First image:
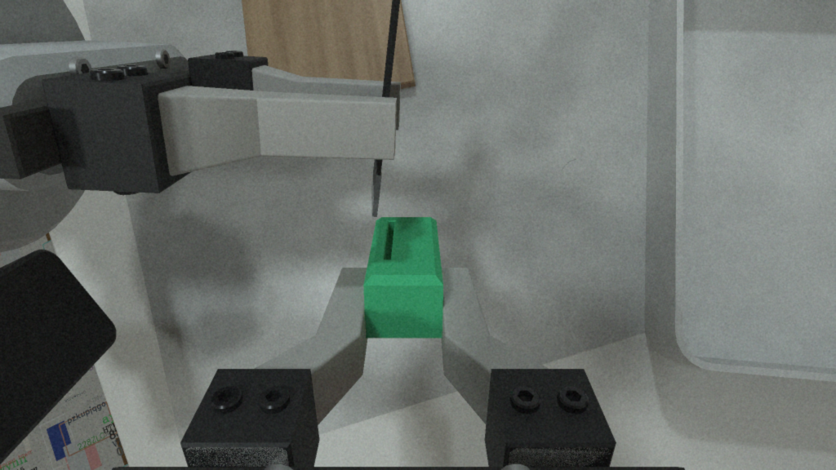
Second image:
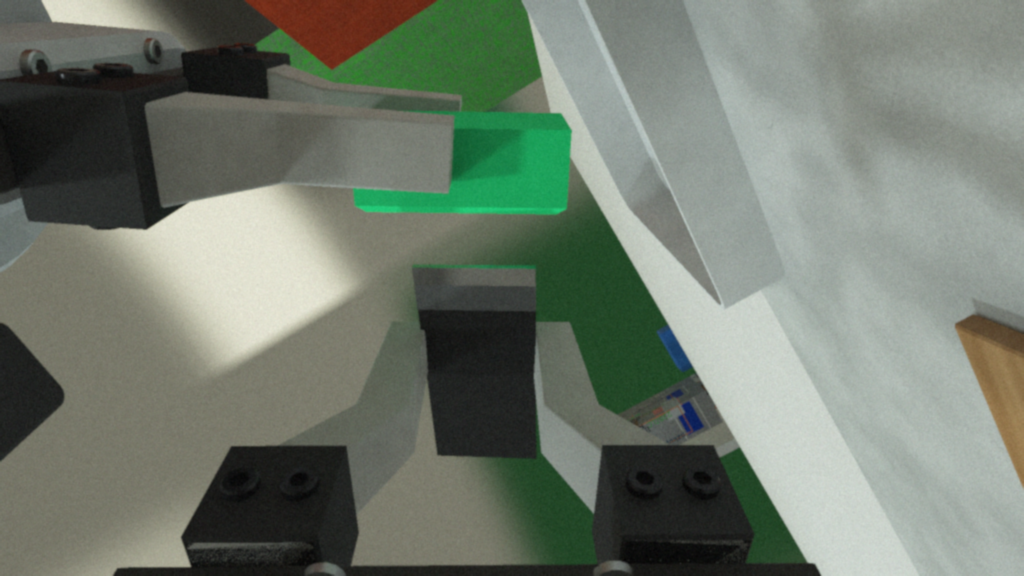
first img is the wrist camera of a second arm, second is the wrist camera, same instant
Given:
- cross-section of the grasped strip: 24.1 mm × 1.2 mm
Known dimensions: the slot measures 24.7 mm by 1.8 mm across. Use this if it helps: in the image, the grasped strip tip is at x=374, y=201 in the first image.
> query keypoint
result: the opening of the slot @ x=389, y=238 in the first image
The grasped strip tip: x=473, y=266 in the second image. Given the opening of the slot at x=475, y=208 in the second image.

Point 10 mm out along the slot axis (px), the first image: x=388, y=203
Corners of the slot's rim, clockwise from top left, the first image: x=388, y=220, x=394, y=220, x=390, y=259, x=383, y=259
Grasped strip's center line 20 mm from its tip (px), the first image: x=382, y=122
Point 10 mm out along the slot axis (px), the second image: x=475, y=256
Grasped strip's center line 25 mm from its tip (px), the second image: x=480, y=365
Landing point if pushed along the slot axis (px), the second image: x=473, y=214
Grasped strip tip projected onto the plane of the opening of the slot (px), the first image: x=375, y=238
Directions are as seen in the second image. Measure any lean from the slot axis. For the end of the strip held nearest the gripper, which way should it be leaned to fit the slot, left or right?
left
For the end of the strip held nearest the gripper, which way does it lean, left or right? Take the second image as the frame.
right
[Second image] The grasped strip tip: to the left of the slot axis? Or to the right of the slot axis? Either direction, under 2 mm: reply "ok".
ok
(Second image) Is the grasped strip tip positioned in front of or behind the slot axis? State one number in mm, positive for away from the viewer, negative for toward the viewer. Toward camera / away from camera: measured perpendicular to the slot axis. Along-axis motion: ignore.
-3.7
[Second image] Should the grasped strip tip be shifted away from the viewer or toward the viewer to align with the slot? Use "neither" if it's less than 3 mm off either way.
Away
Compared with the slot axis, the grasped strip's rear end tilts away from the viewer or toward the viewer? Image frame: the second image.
Away
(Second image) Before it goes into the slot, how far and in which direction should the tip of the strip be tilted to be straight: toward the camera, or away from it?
7° away from the camera
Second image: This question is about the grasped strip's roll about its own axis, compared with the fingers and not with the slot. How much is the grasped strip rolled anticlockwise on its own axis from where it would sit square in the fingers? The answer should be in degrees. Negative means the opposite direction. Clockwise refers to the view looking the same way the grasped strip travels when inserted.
5
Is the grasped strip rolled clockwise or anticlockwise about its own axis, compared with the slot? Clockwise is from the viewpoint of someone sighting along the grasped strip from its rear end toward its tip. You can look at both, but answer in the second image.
Anticlockwise
